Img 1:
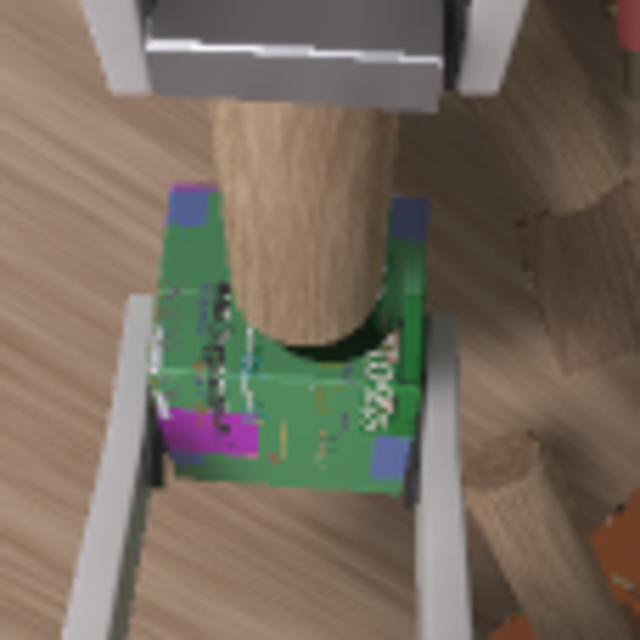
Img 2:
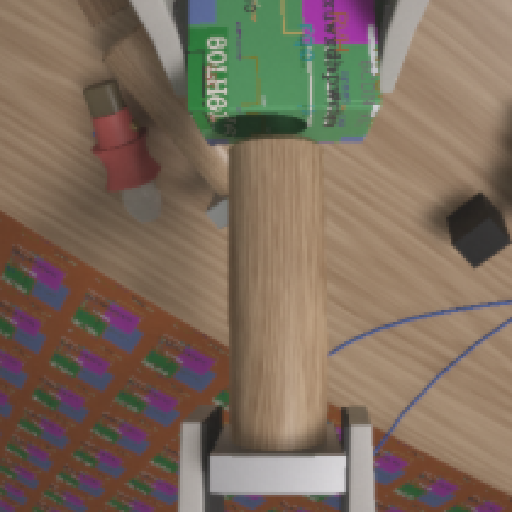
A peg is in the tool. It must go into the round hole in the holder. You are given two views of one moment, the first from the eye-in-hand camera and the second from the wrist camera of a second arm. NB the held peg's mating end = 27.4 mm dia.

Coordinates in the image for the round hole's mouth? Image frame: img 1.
(330, 294)

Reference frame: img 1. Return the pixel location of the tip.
(305, 281)

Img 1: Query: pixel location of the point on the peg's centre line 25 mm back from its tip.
(305, 214)

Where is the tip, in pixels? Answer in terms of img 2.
(275, 144)

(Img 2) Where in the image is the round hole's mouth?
(259, 126)

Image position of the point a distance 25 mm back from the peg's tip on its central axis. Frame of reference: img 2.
(276, 231)

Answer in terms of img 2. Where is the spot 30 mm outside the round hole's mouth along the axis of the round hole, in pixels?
(260, 230)

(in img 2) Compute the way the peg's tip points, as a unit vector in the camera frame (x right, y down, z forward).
[-0.01, -1.00, 0.07]

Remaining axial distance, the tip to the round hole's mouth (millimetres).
5.4 mm

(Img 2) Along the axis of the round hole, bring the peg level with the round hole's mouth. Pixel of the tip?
(275, 126)

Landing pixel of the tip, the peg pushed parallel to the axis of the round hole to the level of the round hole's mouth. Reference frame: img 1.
(305, 295)

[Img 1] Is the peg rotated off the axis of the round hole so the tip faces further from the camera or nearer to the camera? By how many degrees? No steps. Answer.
1° further

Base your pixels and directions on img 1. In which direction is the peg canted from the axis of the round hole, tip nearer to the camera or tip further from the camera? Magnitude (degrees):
1° further
